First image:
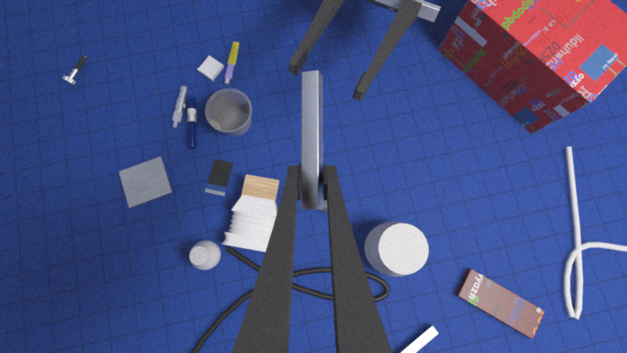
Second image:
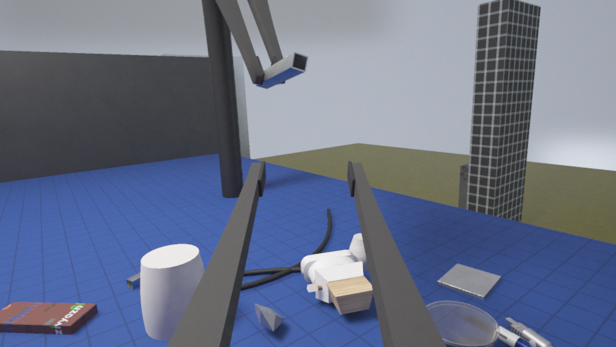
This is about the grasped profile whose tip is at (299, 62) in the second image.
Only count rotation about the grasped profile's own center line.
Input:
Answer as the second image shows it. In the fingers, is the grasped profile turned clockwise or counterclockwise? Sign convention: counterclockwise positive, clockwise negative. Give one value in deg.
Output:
-16

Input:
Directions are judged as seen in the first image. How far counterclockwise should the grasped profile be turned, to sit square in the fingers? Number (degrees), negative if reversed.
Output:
-16

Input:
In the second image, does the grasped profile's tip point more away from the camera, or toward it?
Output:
toward
